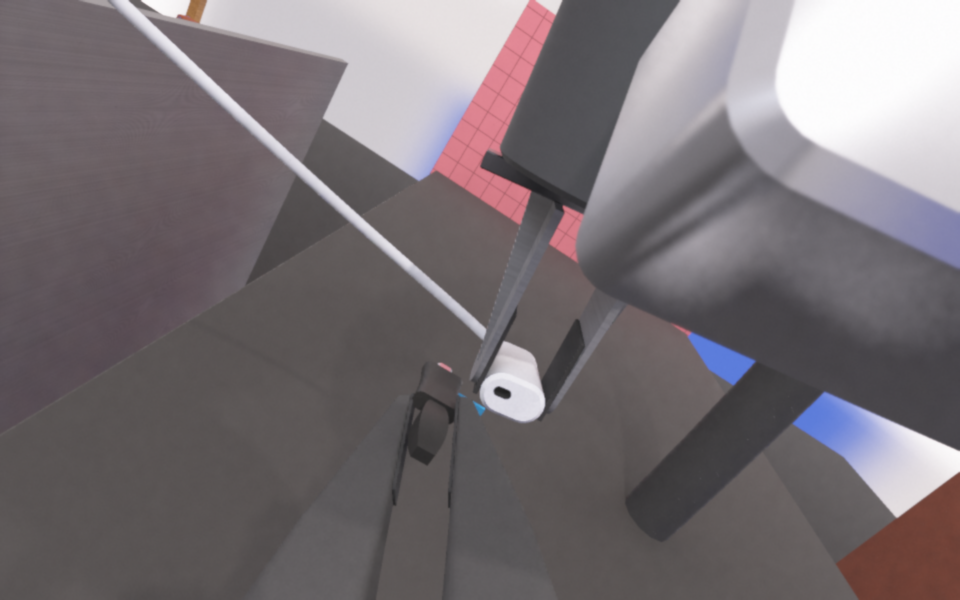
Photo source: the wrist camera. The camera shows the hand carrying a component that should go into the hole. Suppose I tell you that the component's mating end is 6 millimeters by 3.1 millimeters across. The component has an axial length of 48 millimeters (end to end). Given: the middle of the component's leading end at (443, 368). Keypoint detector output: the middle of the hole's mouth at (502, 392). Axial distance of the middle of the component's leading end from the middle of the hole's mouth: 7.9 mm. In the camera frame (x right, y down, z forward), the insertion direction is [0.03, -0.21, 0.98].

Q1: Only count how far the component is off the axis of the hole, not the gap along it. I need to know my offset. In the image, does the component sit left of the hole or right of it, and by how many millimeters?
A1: Left of it, 21 mm
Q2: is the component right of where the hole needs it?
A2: no
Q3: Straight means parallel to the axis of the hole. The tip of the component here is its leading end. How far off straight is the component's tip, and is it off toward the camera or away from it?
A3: 6°, toward the camera
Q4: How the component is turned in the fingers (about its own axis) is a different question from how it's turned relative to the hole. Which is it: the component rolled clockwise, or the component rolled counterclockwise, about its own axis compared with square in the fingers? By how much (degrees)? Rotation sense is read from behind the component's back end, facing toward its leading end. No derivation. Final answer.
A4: Clockwise, 30°
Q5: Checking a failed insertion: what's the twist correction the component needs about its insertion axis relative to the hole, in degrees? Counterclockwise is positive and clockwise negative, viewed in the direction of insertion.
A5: 9°
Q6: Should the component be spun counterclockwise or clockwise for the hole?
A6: Counterclockwise
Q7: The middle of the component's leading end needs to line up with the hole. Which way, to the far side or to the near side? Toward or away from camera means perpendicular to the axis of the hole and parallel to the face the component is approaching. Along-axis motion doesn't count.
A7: Far side
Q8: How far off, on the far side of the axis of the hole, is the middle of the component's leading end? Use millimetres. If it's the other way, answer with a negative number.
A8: -9
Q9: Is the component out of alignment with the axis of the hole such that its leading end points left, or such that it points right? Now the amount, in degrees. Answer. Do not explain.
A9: 0°
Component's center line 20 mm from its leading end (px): (436, 398)
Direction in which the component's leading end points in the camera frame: [0.04, -0.31, 0.95]
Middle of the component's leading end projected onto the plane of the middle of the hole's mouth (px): (446, 361)
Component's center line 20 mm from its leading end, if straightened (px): (437, 392)
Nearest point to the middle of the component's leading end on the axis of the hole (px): (502, 402)
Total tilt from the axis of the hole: 6°
